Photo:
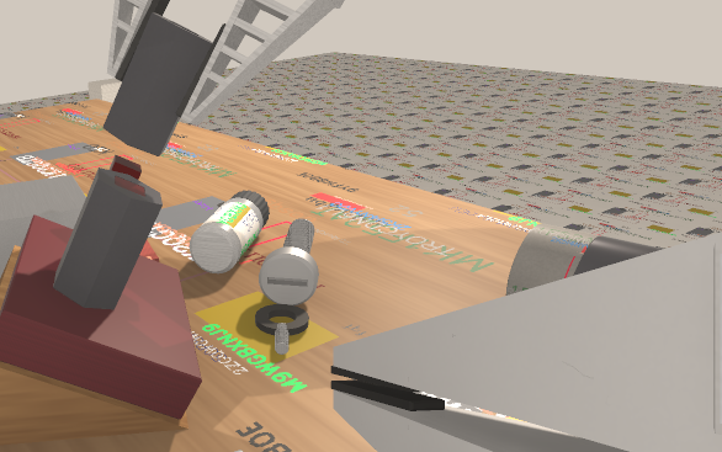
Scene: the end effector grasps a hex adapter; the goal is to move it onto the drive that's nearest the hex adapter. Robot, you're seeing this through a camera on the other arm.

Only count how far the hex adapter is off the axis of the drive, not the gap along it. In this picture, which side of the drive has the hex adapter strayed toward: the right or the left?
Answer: It has strayed toward the left.
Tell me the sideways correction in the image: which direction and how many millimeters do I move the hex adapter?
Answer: Right, 1 mm
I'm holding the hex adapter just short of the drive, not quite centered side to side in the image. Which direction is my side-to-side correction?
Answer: Rightward.
